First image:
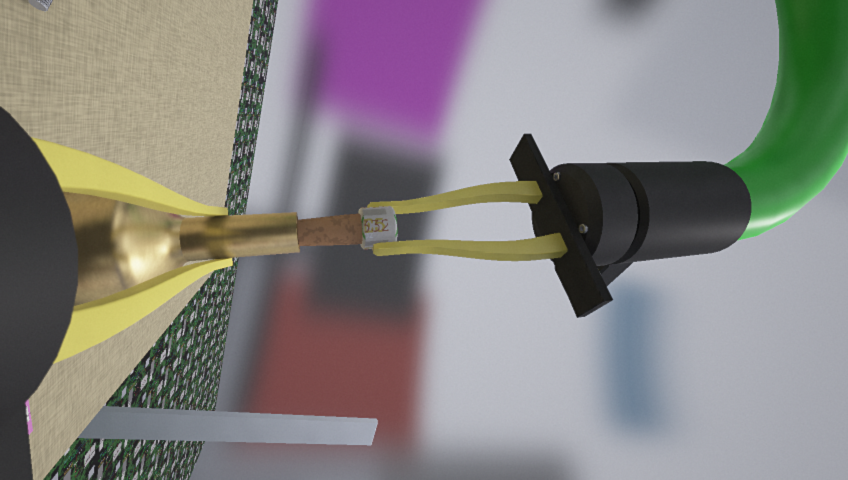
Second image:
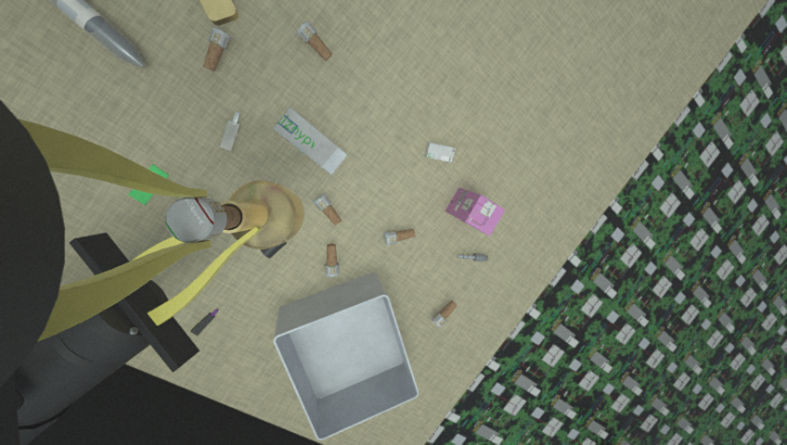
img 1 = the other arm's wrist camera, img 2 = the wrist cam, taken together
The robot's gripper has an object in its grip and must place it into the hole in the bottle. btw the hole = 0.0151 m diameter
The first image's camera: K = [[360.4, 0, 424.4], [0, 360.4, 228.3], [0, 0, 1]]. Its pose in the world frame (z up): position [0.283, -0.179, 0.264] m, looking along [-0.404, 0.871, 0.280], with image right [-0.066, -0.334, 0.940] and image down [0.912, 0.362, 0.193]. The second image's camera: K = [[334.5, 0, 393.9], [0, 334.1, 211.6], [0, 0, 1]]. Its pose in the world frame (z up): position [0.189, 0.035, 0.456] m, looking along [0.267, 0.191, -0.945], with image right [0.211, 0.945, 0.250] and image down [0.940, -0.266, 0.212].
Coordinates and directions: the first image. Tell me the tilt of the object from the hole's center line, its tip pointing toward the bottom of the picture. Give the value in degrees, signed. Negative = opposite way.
0
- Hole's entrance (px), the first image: (298, 232)
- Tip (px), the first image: (298, 232)
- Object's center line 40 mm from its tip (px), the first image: (385, 227)
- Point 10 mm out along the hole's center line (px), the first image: (321, 230)
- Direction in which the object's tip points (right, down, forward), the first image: [-0.96, 0.07, -0.27]
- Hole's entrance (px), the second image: (228, 216)
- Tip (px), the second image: (229, 217)
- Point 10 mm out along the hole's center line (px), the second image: (221, 217)
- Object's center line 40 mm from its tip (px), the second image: (193, 219)
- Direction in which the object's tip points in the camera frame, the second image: [-0.09, -0.01, 1.00]
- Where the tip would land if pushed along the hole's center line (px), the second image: (229, 217)
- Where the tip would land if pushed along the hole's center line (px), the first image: (298, 232)
